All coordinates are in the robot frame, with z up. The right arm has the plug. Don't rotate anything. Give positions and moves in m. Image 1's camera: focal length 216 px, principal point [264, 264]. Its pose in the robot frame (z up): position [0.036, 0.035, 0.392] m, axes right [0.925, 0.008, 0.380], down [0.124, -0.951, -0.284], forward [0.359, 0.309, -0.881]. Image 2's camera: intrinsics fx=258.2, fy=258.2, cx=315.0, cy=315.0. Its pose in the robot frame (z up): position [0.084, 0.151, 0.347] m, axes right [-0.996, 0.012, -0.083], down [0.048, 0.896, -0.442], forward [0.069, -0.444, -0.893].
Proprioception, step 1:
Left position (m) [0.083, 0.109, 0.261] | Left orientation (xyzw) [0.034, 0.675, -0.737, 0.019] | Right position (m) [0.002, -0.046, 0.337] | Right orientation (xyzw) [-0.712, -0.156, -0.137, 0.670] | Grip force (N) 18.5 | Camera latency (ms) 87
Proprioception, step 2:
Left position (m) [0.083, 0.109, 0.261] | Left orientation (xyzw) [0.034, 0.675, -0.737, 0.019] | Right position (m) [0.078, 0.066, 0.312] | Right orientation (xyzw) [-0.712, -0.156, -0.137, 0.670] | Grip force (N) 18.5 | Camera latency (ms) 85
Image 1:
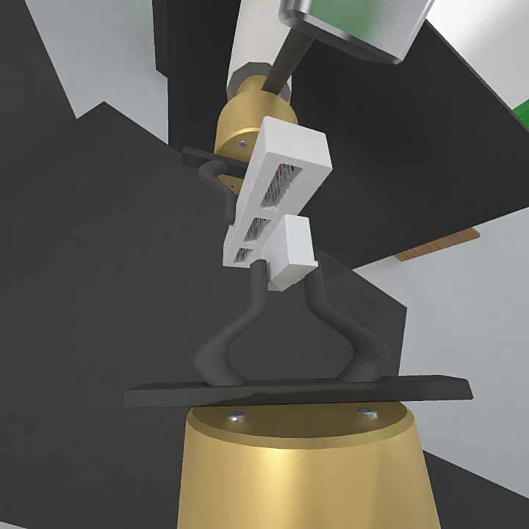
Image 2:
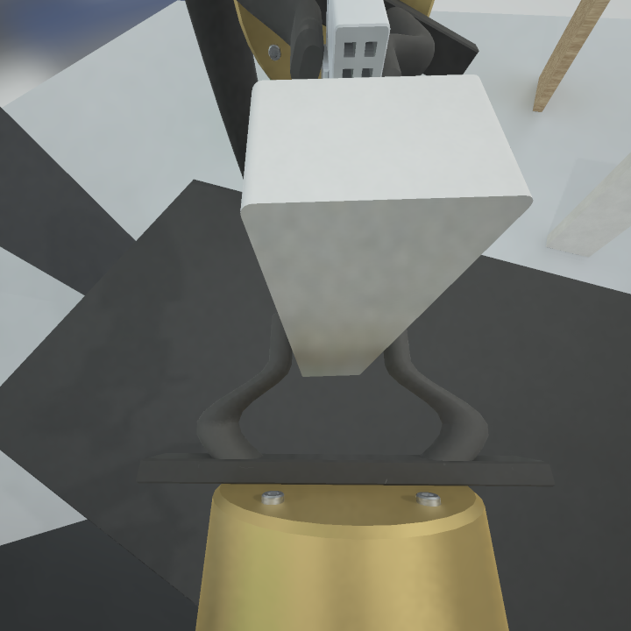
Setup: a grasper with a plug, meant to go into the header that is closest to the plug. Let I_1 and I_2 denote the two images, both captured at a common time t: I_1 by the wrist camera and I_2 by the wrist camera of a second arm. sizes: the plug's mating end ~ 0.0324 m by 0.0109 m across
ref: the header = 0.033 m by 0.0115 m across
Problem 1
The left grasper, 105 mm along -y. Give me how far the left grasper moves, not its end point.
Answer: [0.000, -0.105, 0.000]
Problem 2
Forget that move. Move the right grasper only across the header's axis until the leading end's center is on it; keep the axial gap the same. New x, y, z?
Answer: [0.078, 0.066, 0.312]
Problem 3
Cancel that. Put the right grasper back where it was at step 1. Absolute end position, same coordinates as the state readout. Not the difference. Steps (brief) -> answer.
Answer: Now at [0.078, 0.066, 0.312]
Move by [-0.076, -0.112, 0.025]
x: 0.078 - 0.076 = 0.002
y: 0.066 - 0.112 = -0.046
z: 0.312 + 0.025 = 0.337
So: [0.002, -0.046, 0.337]
